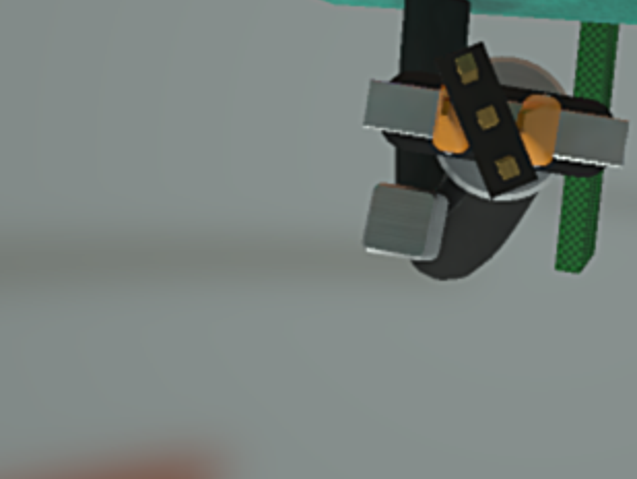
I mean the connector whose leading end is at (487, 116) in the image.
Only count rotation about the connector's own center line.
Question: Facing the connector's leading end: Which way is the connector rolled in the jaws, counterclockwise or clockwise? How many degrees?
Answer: counterclockwise, 31.1°
